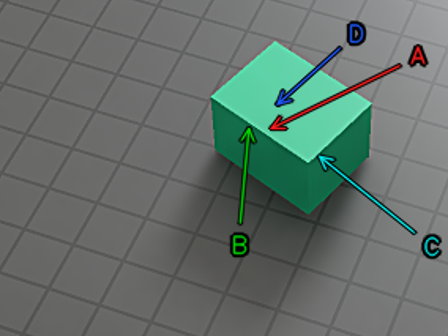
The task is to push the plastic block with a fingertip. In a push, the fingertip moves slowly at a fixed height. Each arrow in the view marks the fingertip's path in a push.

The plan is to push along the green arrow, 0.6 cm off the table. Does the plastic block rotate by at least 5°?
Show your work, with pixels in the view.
The push goes from (240, 223) to (248, 128).
In the view, it goes mostly up.
The center of mass is at (291, 127). Projected to the push's height, it's at (291, 144).
The push's line passes left of the center of mass.
Pushing up, left of the center of mass, turns it clockwise.
Answer: Yes
